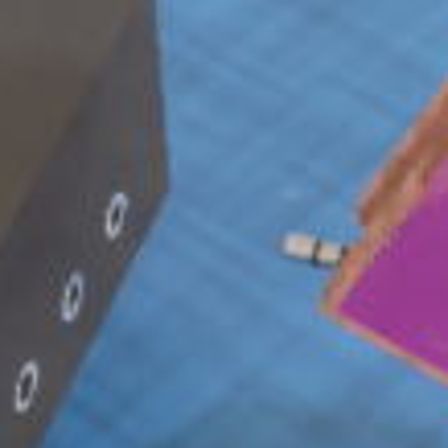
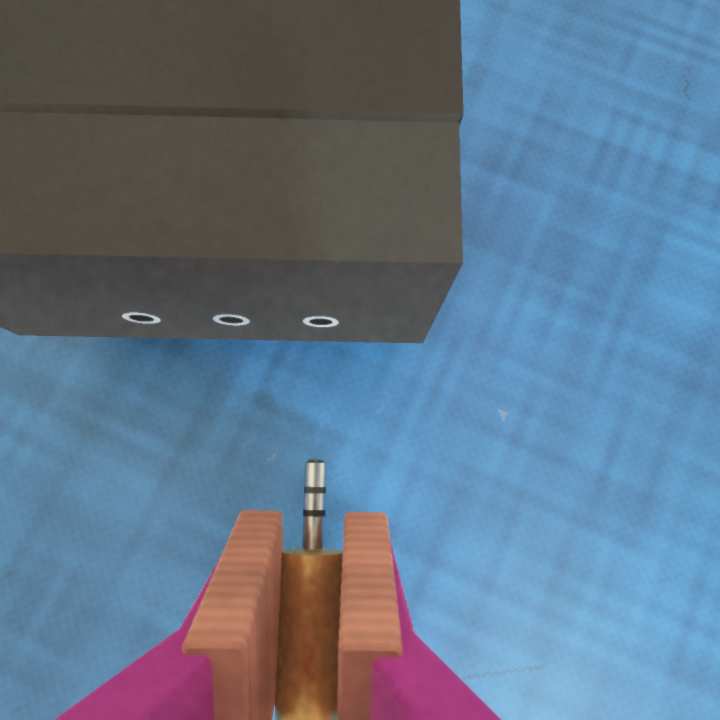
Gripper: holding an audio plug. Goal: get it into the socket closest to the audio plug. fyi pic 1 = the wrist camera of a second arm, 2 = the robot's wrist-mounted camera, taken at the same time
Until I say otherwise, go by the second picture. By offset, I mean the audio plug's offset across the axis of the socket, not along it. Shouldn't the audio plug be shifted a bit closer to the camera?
No
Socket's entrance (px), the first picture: (116, 215)
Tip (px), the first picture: (283, 245)
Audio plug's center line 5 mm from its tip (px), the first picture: (320, 253)
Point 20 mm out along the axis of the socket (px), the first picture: (257, 247)
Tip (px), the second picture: (316, 459)
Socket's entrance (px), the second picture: (320, 321)
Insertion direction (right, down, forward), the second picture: [0.02, -0.97, 0.22]
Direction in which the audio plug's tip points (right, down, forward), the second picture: [0.02, -0.97, 0.22]
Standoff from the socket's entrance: 23.7 mm
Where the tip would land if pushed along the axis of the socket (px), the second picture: (320, 319)
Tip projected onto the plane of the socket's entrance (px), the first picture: (115, 207)
